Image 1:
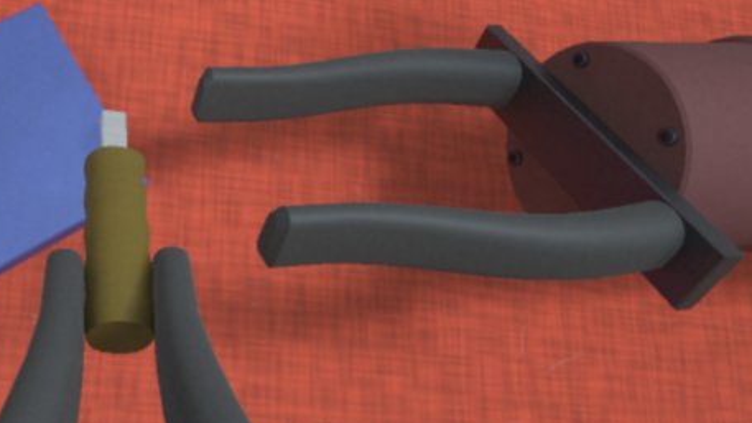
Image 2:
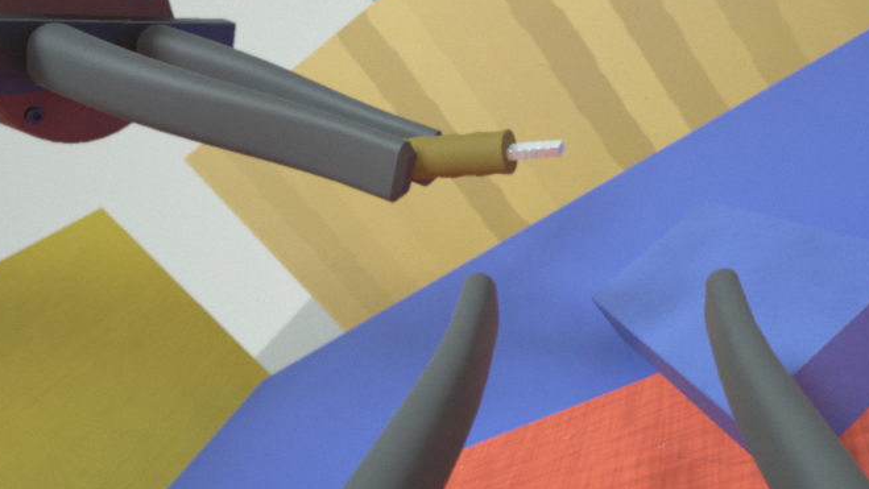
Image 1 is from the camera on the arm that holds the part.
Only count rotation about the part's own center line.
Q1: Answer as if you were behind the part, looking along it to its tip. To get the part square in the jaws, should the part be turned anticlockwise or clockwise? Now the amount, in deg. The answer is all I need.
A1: anticlockwise, 13°
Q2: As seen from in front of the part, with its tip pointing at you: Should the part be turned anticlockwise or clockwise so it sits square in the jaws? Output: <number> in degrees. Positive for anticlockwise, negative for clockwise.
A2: -13
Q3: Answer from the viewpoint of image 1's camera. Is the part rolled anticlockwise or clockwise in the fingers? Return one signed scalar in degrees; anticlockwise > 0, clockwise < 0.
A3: -13
